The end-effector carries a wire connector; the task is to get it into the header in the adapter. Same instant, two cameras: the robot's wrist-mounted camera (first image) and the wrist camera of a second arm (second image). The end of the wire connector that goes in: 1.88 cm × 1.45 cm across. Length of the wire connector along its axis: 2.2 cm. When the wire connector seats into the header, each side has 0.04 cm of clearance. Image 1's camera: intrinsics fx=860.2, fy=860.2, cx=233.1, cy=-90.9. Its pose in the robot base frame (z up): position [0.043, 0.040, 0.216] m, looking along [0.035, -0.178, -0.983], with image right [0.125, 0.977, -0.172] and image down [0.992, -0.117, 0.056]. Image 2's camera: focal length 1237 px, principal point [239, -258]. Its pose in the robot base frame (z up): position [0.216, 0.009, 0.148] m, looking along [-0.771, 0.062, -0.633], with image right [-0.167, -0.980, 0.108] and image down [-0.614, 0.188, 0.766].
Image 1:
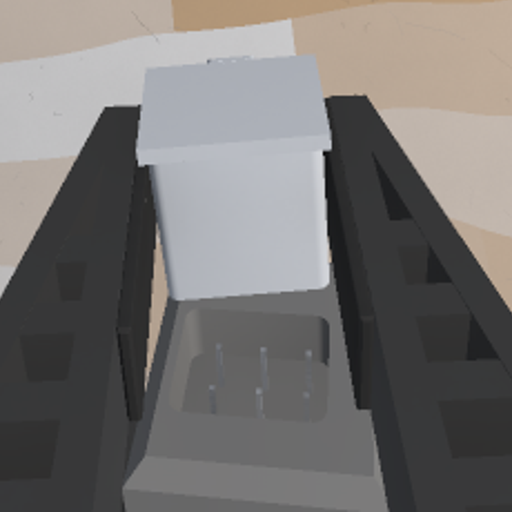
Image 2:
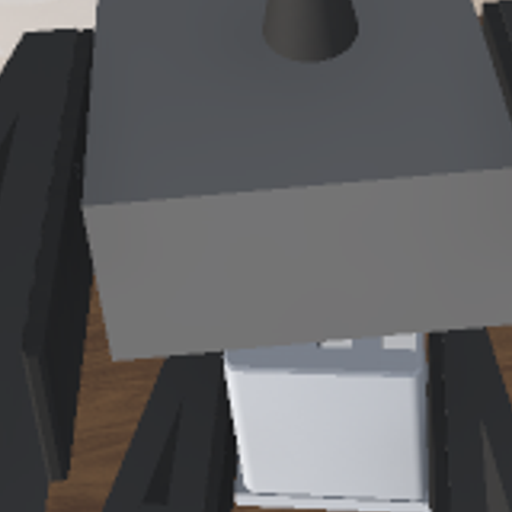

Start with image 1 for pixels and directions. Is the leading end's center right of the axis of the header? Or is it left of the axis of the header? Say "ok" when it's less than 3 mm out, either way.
ok

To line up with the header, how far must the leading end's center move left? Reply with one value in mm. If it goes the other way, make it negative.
0

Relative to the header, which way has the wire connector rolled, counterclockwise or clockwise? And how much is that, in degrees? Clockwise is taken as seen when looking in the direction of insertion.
Counterclockwise, 9 degrees

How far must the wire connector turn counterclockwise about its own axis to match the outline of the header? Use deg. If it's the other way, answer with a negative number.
-9
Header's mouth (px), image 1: [252, 361]
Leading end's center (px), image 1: [247, 248]
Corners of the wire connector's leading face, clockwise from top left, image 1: [172, 211], [317, 199], [331, 289], [167, 303]
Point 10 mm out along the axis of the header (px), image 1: [248, 305]
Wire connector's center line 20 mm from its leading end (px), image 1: [233, 115]
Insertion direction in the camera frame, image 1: [0.06, 0.91, 0.41]
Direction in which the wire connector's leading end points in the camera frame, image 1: [0.08, 0.91, 0.40]
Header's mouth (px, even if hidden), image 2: [320, 195]
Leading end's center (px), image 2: [324, 302]
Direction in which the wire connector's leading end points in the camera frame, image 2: [-0.10, -0.86, -0.49]
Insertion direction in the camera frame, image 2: [-0.07, -0.87, -0.49]
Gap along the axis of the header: 17 mm
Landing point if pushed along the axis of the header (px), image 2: [317, 178]
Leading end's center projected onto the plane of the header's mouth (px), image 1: [253, 348]
